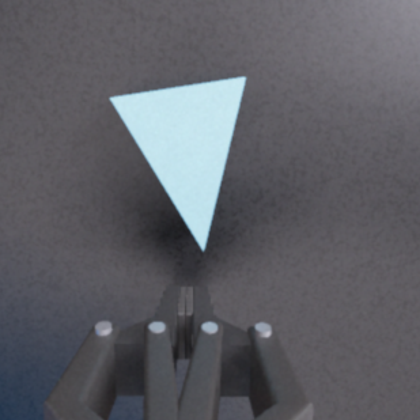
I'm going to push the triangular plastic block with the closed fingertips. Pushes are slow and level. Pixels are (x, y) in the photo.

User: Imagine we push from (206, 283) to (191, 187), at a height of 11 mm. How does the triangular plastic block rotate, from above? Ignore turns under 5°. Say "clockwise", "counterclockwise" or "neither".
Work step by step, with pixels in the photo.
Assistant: In the photo, it goes mostly up.
The center of mass is at (187, 141).
The push's line passes through the center of mass.
Pushing up, through the center of mass, slides it with almost no turn.
Answer: neither
